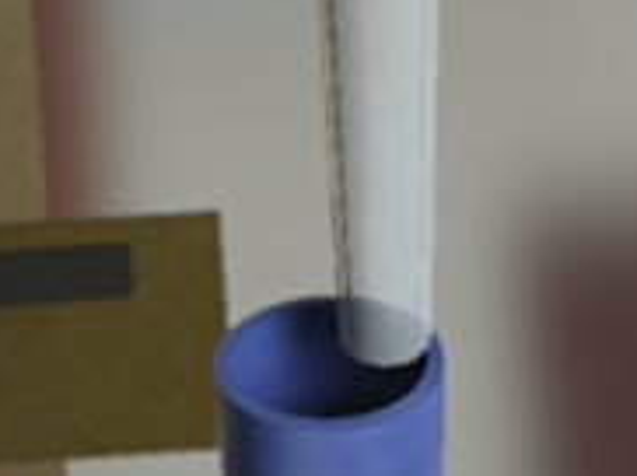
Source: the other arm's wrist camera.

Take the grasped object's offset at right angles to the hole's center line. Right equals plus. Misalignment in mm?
4.5 mm
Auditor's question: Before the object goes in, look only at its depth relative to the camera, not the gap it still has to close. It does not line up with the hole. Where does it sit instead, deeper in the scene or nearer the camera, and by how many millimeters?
Deeper in the scene, 2.3 mm
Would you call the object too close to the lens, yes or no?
No
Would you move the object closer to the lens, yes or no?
Yes
